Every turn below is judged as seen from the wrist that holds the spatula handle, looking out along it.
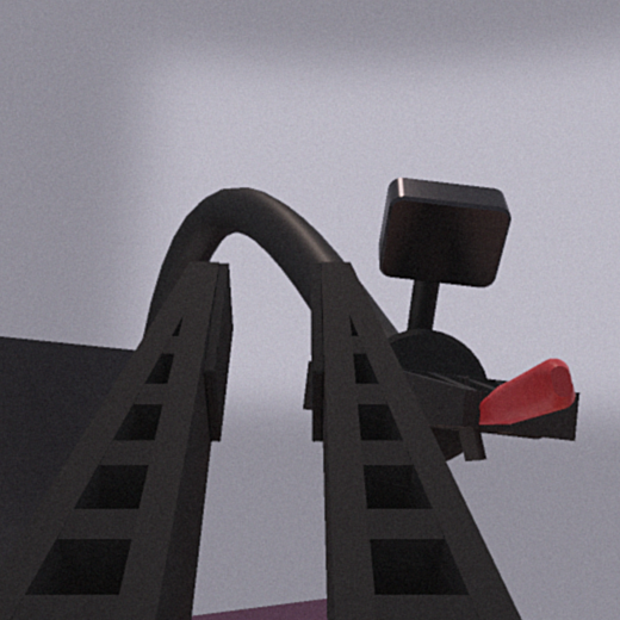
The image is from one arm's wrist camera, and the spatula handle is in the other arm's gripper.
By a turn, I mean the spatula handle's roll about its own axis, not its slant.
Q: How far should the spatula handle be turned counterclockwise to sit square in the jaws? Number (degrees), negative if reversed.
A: 16.7
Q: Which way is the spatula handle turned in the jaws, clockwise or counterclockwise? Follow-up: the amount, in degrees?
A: clockwise, 16.7 degrees
